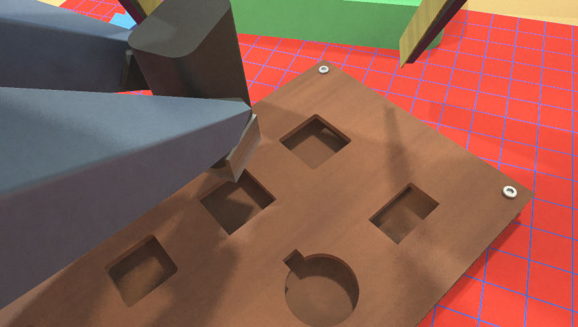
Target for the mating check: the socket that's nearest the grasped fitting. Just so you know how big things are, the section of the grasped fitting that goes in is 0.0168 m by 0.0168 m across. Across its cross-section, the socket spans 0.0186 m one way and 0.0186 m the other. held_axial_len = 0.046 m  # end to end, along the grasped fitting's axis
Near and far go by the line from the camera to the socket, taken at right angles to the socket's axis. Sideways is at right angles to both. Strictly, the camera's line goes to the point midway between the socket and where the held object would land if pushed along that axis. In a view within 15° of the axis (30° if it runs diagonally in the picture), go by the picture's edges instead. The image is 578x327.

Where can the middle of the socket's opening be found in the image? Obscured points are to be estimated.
x=236, y=198

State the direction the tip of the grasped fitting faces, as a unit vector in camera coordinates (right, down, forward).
[0.05, 0.57, 0.82]

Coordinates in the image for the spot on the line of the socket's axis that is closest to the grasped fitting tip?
x=226, y=171

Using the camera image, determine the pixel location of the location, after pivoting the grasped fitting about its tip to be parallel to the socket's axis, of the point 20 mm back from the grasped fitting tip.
x=207, y=106

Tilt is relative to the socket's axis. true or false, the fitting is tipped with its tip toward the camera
false

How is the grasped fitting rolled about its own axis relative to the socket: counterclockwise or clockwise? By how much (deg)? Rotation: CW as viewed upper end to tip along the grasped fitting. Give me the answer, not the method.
26 degrees counterclockwise

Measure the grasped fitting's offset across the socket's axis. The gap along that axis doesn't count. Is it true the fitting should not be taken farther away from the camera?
Yes

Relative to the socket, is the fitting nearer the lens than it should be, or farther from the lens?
Farther

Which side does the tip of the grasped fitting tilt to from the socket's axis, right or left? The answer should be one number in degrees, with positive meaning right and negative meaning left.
-1

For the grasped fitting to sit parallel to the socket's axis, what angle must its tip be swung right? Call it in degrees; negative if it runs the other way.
+1

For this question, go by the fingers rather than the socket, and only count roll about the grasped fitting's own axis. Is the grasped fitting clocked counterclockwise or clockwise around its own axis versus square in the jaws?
counterclockwise
